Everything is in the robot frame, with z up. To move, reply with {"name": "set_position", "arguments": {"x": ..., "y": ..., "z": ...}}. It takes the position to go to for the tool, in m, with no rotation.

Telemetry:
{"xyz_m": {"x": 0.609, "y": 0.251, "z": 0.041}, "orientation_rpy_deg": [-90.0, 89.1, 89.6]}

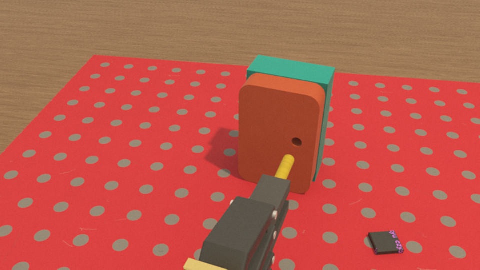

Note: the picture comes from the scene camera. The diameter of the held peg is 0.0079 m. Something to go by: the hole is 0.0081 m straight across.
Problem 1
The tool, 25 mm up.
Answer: {"name": "set_position", "arguments": {"x": 0.609, "y": 0.251, "z": 0.066}}
